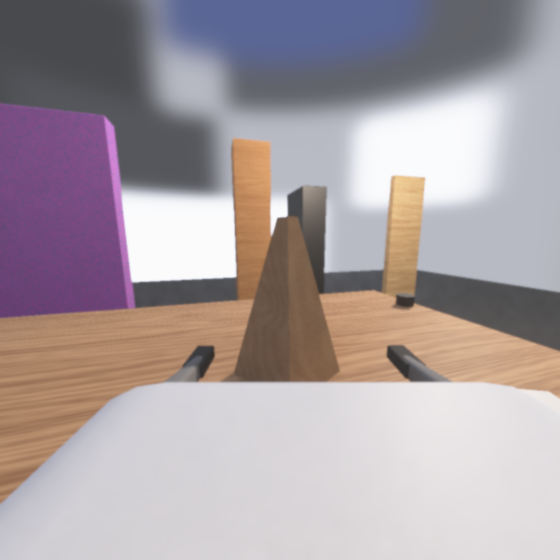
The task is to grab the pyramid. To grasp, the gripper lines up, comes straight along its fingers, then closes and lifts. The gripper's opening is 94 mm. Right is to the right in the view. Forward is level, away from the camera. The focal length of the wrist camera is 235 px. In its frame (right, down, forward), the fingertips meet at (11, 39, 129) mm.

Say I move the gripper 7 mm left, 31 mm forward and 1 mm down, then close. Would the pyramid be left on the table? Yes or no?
Yes

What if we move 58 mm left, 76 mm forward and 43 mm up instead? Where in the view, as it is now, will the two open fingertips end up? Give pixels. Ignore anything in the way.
(168, 260) and (280, 259)

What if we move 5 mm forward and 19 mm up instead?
(215, 316) and (385, 315)

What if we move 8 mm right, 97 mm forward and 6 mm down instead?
(250, 309) and (348, 309)
